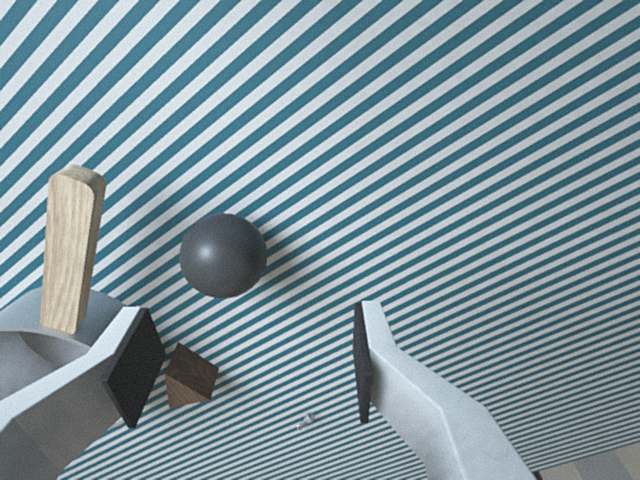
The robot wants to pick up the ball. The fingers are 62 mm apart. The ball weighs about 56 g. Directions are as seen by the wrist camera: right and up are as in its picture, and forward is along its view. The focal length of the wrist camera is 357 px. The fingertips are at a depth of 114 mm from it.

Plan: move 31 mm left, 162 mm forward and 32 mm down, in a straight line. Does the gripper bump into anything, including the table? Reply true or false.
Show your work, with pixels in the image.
Path of the gripper's tip: (255, 329) to (253, 318)
Height above the table: 142 mm to 23 mm
Nothing is in the way.
Answer: false

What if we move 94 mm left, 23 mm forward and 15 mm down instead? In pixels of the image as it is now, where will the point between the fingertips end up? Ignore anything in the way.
(21, 353)

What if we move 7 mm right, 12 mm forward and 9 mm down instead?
(281, 346)
